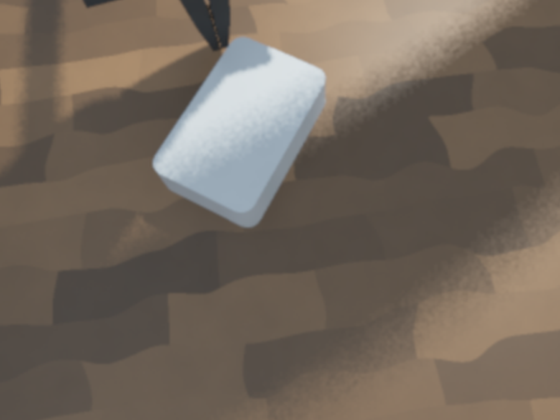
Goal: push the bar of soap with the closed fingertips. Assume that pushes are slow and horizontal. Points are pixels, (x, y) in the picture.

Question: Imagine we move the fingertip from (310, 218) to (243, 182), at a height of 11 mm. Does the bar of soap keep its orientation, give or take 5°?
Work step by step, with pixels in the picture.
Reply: In the picture, it goes mostly left.
The center of mass is at (245, 129).
The push's line passes below the center of mass.
Pushing left, below the center of mass, turns it clockwise.
Answer: No
